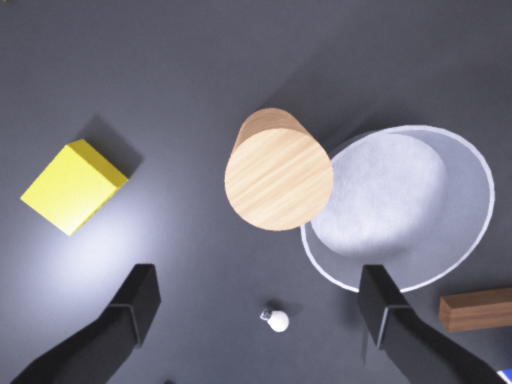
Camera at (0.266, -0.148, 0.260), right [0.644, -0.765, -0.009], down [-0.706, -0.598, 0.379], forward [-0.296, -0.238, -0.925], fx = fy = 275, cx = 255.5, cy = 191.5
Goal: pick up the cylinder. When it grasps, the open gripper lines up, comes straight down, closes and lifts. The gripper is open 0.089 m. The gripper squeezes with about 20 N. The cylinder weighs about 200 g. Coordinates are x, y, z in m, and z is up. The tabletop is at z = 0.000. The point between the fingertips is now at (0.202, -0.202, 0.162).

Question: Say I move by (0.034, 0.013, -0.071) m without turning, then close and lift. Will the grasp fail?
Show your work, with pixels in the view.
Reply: Open fingertips: (207, 163) and (347, 163)
Their height above the table: 0.091 m
Way in: clear.
The fingers overlap it by 0.021 m from their tips.
Width at the pads: 0.061 m
Once gripped, the pads press on it head-on.
Weight: about 200 g
Center of mass: (273, 157), 0.006 m horizontally from the middle of where it's gripped
The pads can hold that.
Answer: No.

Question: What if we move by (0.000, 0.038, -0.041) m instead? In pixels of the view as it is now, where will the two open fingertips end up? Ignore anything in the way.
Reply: (125, 196) and (287, 196)

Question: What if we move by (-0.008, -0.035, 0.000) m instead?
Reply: (211, 330) and (395, 331)

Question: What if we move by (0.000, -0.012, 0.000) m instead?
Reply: (181, 297) and (377, 298)

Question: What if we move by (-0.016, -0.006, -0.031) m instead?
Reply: (170, 269) and (326, 269)
